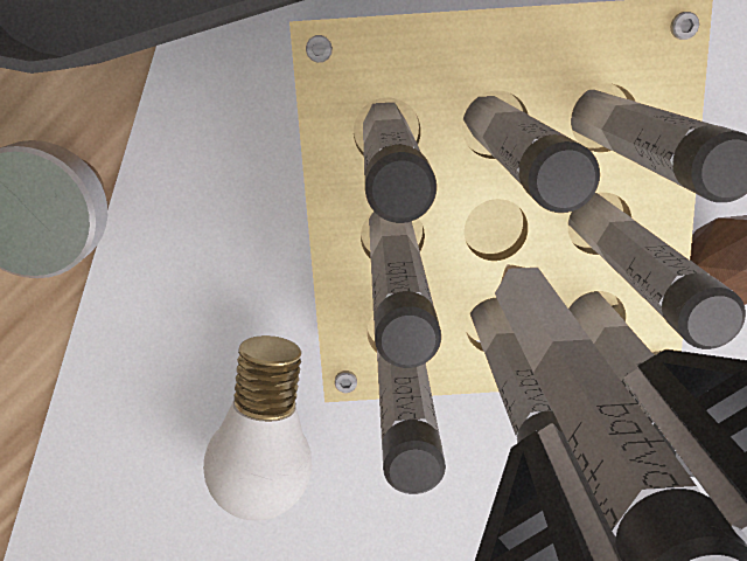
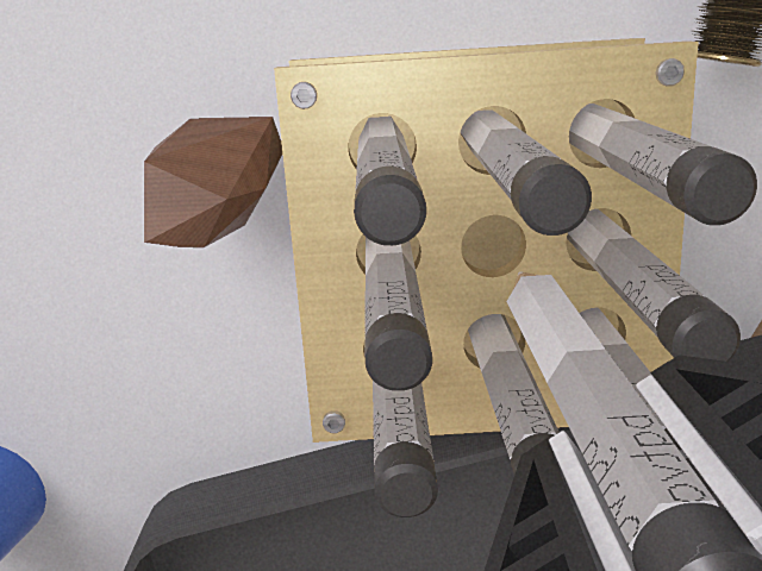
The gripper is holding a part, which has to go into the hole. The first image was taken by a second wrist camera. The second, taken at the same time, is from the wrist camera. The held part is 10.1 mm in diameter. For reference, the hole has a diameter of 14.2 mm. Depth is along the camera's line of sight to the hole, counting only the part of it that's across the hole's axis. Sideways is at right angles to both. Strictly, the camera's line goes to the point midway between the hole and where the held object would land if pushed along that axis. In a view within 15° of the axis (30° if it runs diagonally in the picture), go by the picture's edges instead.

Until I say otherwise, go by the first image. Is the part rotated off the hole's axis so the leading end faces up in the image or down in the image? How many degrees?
0°

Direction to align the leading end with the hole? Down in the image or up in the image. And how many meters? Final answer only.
up, 0.0011 m

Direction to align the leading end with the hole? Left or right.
right

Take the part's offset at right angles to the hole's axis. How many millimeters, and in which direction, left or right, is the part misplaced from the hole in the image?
1.5 mm, left
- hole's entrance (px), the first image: (496, 230)
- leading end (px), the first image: (508, 266)
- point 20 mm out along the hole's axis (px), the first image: (514, 258)
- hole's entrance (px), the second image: (493, 246)
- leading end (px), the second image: (520, 274)
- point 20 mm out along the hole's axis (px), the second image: (510, 276)
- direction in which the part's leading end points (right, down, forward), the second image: [-0.02, -0.33, 0.94]
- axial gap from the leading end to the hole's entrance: 0.0219 m
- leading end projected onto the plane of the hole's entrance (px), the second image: (500, 241)
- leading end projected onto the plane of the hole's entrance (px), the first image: (489, 235)
